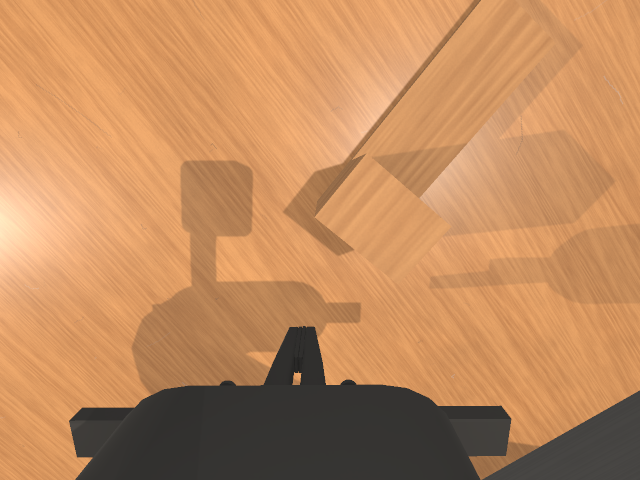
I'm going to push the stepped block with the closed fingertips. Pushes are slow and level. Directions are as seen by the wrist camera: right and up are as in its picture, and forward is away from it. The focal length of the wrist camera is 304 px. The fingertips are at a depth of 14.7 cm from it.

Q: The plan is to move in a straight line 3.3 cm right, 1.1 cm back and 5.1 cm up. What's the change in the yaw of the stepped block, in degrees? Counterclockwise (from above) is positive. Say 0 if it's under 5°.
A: 0

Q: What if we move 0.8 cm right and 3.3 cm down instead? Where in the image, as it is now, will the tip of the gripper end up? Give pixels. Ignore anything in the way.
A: (317, 400)

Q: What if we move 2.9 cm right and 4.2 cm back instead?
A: (380, 370)

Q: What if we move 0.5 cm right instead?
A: (311, 333)

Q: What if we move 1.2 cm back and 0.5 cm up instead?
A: (300, 331)

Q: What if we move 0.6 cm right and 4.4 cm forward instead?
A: (316, 311)

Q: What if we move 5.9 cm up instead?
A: (302, 211)
